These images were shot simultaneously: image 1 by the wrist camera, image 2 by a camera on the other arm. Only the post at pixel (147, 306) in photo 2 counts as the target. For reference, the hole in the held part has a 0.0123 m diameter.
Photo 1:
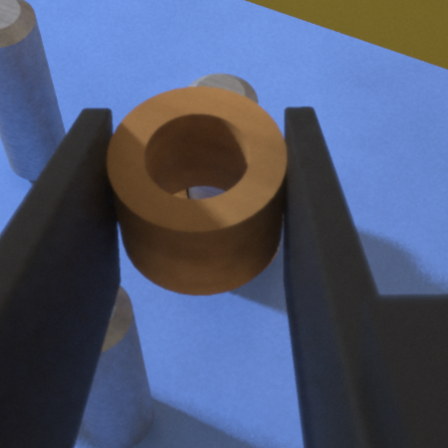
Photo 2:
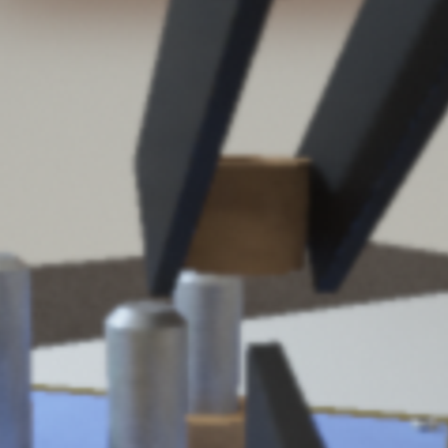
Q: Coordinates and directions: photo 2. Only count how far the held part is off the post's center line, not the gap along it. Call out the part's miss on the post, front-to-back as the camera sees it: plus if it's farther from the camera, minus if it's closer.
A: +12.5 mm
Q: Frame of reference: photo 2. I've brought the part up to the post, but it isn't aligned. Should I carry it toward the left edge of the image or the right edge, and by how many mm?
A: The left edge, 12.4 mm
